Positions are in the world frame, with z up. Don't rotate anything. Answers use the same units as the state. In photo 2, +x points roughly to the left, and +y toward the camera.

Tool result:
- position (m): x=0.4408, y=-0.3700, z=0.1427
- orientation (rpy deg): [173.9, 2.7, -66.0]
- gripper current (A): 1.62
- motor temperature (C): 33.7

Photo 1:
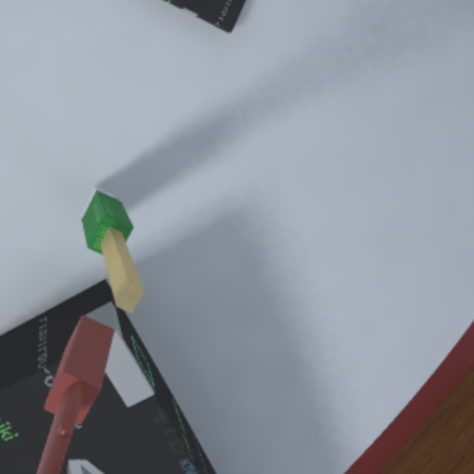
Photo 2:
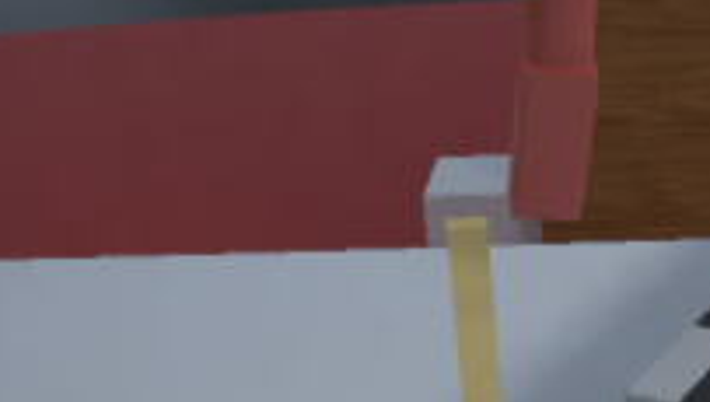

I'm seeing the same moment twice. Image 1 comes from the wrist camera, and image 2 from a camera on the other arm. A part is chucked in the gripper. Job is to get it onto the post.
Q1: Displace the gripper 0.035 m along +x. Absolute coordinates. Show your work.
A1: Now at x=0.4408, y=-0.3700, z=0.1427
Move by x=0.0350, y=0.0000, z=0.0000
x: 0.4408 + 0.0350 = 0.4758
y: -0.3700 + 0.0000 = -0.3700
z: 0.1427 + 0.0000 = 0.1427
Final answer: x=0.4758, y=-0.3700, z=0.1427
